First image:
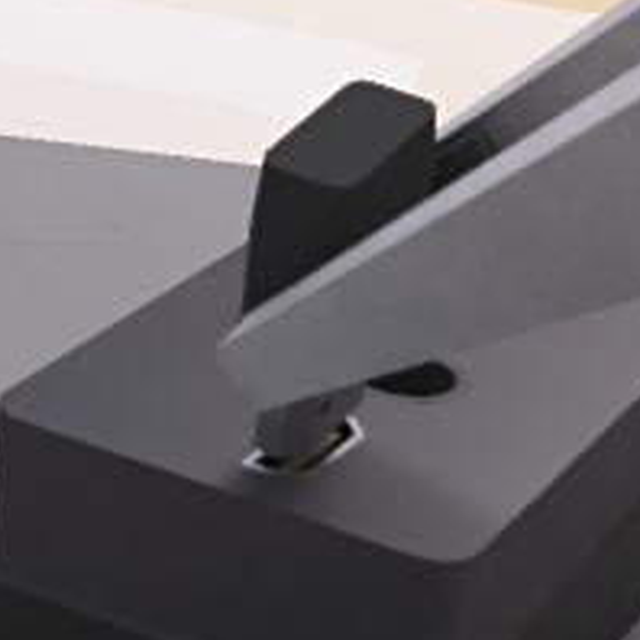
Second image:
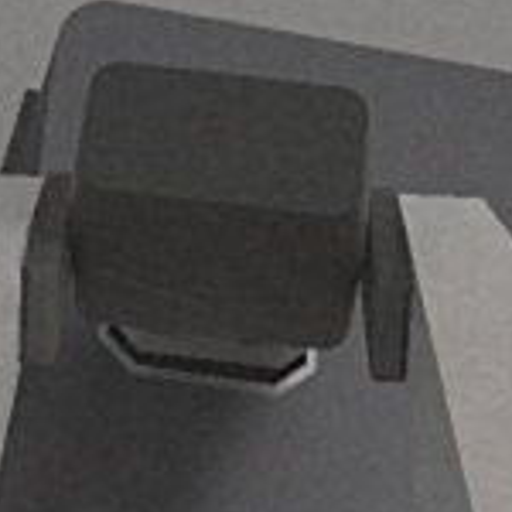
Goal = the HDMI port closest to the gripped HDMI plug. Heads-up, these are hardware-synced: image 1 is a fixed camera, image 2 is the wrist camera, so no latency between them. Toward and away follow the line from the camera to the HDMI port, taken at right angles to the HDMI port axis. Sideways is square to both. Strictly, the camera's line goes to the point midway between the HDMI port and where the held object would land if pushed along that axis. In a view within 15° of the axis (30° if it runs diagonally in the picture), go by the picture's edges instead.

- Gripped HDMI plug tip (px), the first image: [314, 420]
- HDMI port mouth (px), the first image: [309, 444]
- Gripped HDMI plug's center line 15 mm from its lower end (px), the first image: [332, 276]
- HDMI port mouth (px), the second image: [208, 342]
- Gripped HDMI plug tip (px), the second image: [214, 329]
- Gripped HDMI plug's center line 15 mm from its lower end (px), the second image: [219, 236]
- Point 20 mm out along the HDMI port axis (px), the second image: [277, 216]
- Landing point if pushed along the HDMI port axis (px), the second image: [206, 343]
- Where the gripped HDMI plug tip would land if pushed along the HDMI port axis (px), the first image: [309, 445]

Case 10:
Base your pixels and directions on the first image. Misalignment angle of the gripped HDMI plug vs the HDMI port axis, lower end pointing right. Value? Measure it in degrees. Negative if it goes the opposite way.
2

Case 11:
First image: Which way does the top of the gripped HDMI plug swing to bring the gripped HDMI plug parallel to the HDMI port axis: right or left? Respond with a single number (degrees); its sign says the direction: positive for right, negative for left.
2

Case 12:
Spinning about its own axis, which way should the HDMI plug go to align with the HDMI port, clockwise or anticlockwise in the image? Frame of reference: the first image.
It should go anticlockwise.

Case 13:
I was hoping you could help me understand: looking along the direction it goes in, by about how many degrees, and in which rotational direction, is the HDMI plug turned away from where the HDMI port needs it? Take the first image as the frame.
3° clockwise

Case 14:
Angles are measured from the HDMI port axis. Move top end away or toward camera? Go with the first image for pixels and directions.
away

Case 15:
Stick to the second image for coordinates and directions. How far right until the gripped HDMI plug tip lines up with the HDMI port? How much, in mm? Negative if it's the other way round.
0.1
